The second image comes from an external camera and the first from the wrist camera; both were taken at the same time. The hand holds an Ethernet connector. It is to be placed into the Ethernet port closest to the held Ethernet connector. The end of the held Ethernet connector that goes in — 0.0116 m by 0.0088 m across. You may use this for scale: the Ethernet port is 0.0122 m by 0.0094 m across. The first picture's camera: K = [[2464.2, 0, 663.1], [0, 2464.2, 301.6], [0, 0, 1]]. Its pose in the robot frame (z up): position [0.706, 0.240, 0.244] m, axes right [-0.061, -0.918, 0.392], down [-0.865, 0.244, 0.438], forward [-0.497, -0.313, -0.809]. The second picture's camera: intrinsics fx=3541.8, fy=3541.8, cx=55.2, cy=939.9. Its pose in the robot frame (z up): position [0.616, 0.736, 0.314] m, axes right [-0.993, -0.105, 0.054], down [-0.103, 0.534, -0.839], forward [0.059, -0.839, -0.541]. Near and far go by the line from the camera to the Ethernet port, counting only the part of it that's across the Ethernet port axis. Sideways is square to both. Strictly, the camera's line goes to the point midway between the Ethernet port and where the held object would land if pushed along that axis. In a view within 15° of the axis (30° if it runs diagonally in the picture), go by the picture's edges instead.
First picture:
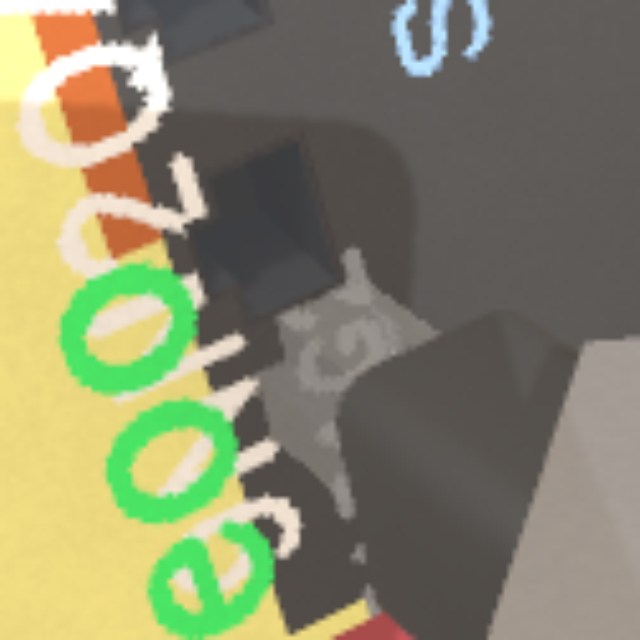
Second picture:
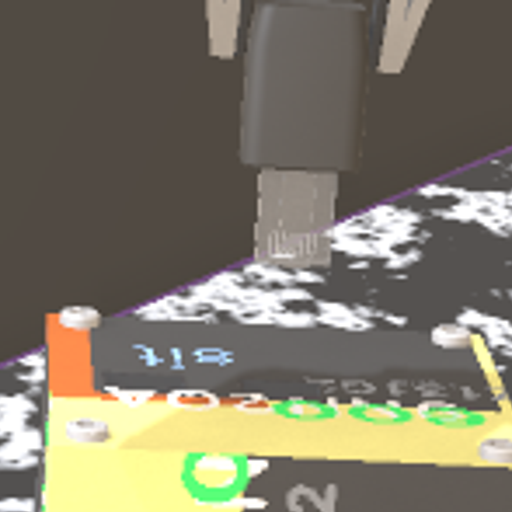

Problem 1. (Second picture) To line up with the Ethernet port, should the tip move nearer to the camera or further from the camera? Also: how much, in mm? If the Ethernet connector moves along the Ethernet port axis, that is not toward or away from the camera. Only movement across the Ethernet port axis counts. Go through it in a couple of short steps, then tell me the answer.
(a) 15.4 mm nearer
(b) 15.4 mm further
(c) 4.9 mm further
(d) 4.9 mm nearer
The second picture: tip at (291, 261), Ethernet port at (281, 387)
The first picture: tip at (335, 371), Ethernet port at (273, 230)
Let g be the gap along the axis, d the offset away from the second picture's camera, and s the offset to the right in the second picture
s ≈ 0.0 mm
In the second picture it looks 19.5 mm out along the axis: 0.96 g + 0.27 d = 19.5
In the first picture it looks 4.1 mm across the axis (down is positive): -0.84 d + 0.54 s = 4.1
Solving: g = 21.7 mm, d = -4.9 mm
Answer: c

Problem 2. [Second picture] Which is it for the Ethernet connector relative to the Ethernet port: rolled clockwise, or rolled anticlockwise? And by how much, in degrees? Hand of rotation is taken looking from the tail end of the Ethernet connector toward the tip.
3° clockwise

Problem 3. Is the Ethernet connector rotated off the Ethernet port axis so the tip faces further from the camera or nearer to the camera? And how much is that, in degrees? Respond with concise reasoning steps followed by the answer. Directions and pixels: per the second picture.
If it were straight, the Ethernet connector would be seen about 76° from end-on
It's seen about 81° from end-on
Its tail end leans 81 - 76 = 5° further from the camera, so its tip points nearer to the camera
Answer: 5° nearer
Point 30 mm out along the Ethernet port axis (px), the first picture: (457, 400)
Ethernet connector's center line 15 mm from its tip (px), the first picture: (451, 462)
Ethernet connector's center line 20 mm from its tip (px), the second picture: (301, 132)
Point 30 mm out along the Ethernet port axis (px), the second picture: (296, 201)
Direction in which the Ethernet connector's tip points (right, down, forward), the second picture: [-0.05, 0.94, 0.35]
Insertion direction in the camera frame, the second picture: [-0.05, 0.91, 0.42]
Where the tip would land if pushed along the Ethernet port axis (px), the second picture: (280, 395)
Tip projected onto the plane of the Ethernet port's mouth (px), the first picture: (212, 251)
